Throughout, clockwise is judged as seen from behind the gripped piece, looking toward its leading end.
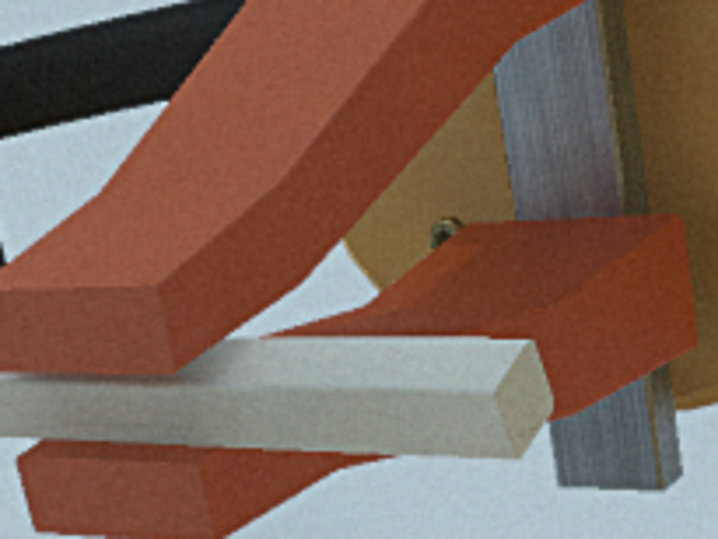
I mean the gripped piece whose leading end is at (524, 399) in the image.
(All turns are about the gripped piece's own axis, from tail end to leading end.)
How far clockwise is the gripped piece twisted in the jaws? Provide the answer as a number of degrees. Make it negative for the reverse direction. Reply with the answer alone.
16
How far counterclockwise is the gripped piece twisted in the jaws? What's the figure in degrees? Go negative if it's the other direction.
-16
